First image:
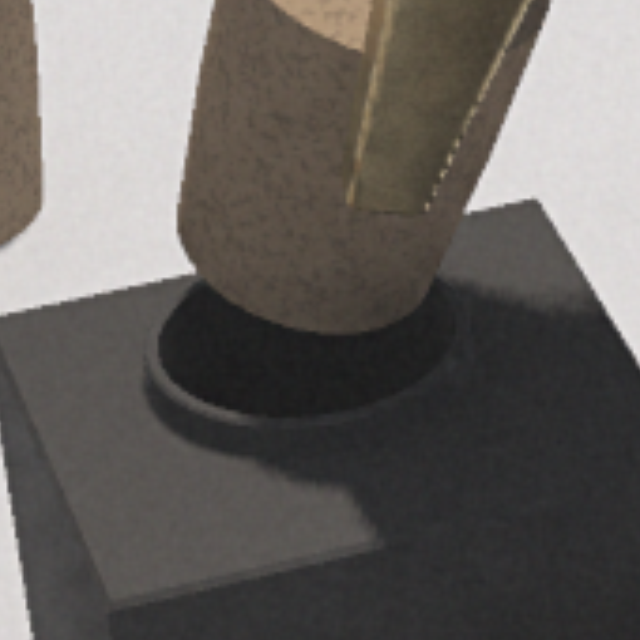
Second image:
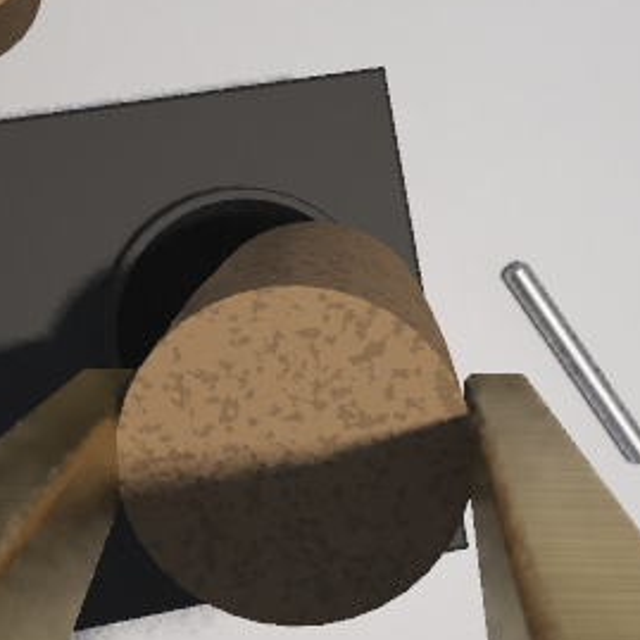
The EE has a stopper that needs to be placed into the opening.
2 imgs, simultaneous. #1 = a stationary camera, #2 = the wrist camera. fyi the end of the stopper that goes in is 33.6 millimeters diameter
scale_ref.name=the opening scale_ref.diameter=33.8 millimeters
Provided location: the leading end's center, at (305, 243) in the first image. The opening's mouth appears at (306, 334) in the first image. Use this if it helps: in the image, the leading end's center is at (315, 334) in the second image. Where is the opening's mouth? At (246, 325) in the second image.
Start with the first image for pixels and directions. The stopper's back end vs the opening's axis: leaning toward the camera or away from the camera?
Toward
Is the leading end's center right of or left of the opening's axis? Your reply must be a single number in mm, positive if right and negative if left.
1.0
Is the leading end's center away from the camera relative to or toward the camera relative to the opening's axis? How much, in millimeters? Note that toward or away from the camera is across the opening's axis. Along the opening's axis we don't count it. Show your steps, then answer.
Leading end at (305, 243), opening at (306, 334)
Gap along the axis ≈ 6.9 mm
Pushed straight in, it lands at (311, 294)
Its miss has a component of 38.7 px away from the camera
Scale that way ≈ 4.7 px/mm
Offset = 38.7 / 4.7 = 8.2 mm
=> Away, 8.2 mm
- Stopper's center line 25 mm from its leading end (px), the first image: (356, 74)
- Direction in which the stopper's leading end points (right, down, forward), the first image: [-0.28, 0.68, 0.67]
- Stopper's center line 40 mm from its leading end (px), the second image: (295, 453)
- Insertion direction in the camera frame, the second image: [-0.18, 0.13, 0.97]
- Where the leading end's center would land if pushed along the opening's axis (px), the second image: (307, 335)
